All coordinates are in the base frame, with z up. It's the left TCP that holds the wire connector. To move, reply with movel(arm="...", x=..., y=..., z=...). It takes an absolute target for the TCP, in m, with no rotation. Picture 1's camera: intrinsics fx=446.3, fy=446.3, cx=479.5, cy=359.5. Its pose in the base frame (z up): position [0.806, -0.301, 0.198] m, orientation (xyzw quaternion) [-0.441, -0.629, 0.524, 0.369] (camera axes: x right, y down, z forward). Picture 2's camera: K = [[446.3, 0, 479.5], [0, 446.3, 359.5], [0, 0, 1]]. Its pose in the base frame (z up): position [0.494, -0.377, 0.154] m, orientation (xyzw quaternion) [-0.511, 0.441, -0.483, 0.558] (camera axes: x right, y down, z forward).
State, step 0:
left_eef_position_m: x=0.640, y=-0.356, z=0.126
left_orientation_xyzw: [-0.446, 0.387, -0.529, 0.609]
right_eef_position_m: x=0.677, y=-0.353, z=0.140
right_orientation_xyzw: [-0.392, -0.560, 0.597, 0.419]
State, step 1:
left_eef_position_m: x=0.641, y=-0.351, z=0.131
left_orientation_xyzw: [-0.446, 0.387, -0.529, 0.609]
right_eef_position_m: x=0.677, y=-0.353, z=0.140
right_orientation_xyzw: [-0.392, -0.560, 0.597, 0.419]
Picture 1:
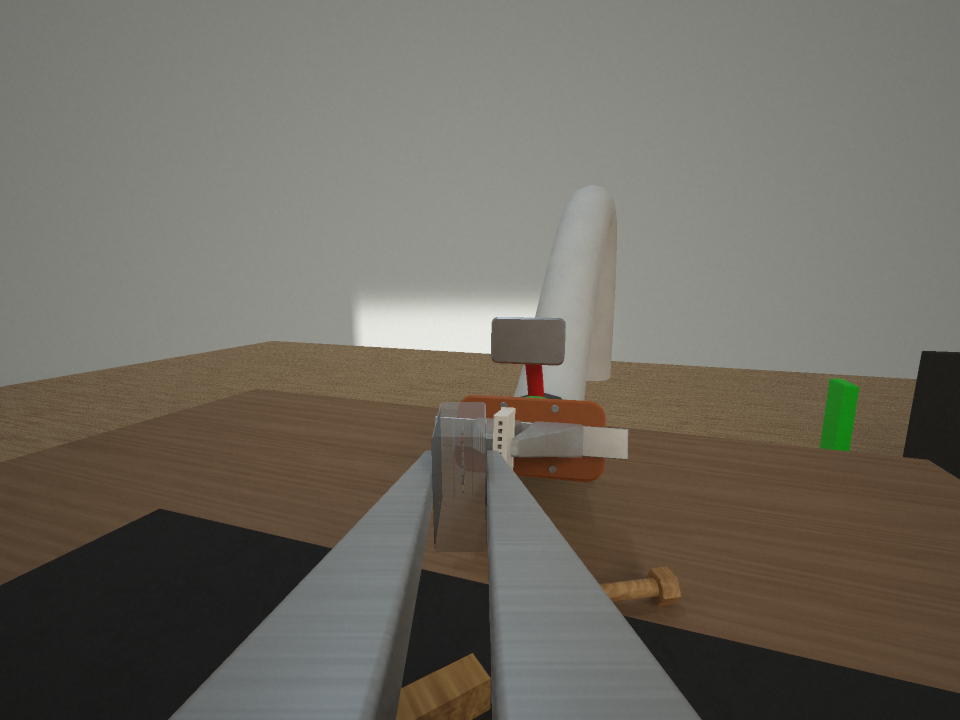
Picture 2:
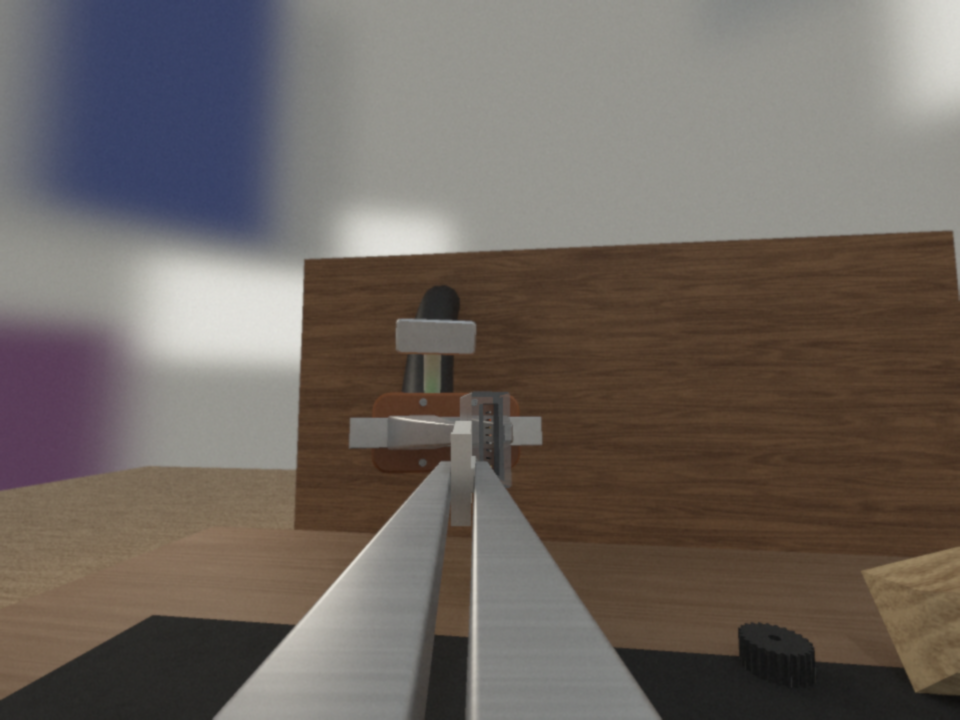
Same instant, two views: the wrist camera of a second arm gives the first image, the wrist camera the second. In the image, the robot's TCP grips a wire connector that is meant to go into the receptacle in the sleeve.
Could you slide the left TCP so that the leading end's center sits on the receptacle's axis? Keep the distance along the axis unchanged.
movel(arm="left", x=0.646, y=-0.363, z=0.137)
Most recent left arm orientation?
[-0.446, 0.387, -0.529, 0.609]
